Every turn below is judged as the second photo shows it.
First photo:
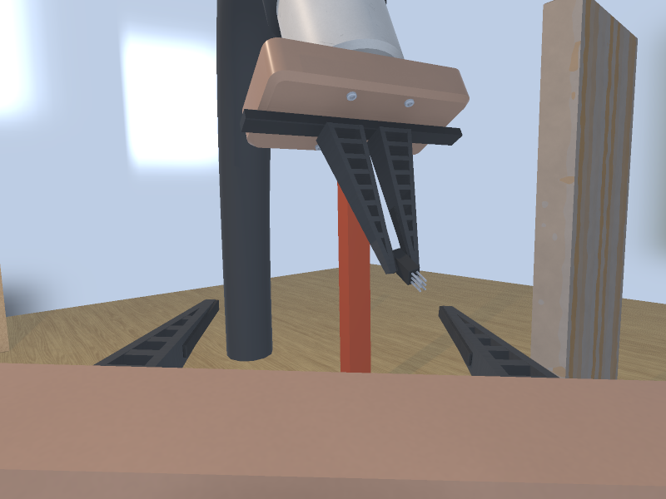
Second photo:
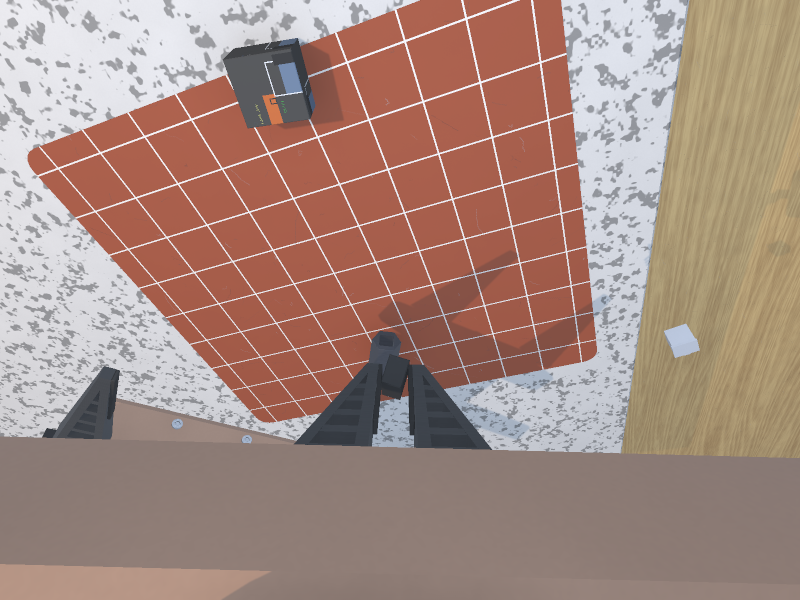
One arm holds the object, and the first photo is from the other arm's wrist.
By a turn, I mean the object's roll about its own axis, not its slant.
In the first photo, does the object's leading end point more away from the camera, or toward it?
Toward

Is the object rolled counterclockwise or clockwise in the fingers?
Clockwise
